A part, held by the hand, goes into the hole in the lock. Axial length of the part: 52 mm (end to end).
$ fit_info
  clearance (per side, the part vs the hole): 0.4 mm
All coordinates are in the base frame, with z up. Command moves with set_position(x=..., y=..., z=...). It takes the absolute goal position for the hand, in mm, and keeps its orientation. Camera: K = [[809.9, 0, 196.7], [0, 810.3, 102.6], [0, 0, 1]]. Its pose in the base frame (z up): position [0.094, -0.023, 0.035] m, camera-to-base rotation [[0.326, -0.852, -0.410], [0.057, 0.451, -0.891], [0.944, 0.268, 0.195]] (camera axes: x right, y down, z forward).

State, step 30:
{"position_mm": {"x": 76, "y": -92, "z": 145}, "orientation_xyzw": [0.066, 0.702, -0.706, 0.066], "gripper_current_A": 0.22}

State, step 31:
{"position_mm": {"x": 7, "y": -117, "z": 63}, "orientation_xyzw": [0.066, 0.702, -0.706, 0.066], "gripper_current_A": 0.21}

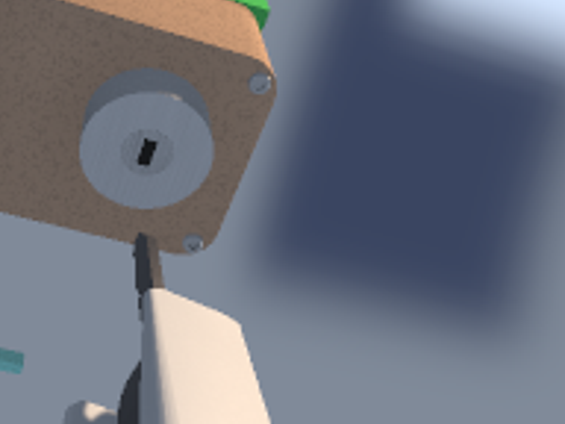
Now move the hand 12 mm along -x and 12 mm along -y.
set_position(x=-5, y=-129, z=63)

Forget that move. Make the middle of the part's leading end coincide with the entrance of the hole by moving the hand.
set_position(x=7, y=-150, z=64)

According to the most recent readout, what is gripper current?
0.21 A
